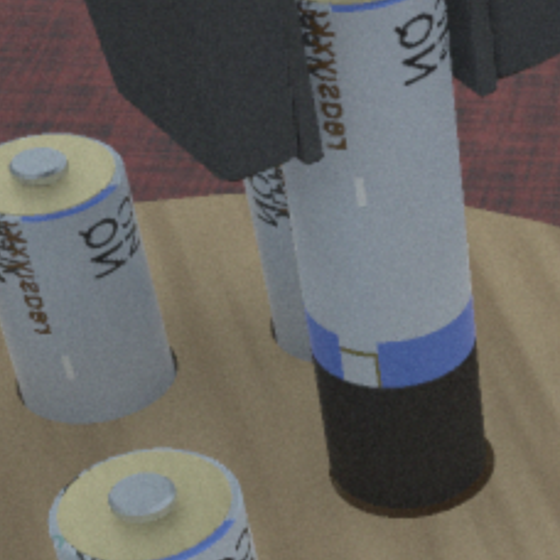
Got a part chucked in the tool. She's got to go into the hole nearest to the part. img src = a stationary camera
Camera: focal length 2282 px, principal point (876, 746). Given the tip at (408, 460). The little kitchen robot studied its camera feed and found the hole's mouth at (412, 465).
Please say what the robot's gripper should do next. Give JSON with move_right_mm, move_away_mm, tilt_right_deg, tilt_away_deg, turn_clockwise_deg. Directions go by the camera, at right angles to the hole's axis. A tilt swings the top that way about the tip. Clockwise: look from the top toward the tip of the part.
{"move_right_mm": 0.3, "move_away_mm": -0.3, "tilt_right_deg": -2, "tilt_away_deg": 2, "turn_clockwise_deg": 0}
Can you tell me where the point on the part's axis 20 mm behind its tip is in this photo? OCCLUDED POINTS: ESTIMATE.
(386, 282)
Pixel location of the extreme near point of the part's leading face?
(417, 510)
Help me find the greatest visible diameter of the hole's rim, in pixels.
166
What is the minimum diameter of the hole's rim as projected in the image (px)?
103
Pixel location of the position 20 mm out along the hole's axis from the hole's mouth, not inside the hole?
(382, 284)
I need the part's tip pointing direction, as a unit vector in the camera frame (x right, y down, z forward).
[-0.05, 0.67, 0.74]
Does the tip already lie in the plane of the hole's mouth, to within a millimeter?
Yes
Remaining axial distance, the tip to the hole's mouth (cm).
0.04 cm
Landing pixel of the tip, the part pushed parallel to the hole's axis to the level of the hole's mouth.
(409, 463)
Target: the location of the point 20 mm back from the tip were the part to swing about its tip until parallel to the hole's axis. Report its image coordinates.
(378, 278)
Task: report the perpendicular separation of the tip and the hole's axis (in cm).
0.04
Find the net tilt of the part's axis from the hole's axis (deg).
2
